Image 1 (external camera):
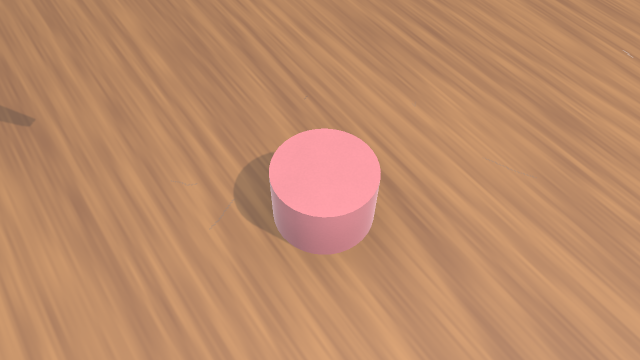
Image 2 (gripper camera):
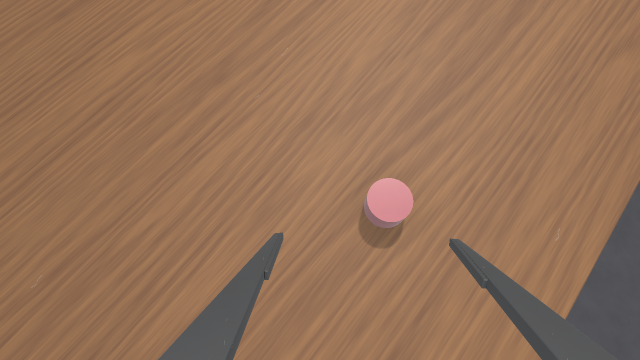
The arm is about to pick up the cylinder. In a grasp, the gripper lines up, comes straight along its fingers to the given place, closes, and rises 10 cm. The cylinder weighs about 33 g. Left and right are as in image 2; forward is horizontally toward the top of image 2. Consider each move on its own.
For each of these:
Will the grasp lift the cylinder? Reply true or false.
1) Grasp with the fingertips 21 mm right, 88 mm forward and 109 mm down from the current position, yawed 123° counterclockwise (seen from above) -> false
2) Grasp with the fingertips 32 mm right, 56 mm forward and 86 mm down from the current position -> false
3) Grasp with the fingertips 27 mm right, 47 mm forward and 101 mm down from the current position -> true
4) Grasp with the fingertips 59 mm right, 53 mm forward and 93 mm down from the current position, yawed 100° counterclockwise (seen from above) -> false
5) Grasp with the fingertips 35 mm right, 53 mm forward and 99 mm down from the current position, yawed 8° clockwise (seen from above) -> true
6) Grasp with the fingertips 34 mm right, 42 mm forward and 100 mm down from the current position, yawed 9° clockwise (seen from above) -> true
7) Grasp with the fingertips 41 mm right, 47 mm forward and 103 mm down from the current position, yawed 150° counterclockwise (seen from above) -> true
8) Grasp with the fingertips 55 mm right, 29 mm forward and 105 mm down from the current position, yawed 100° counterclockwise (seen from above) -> false
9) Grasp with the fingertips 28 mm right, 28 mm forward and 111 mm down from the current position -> false
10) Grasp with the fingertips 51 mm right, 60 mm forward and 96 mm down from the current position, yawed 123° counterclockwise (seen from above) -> false
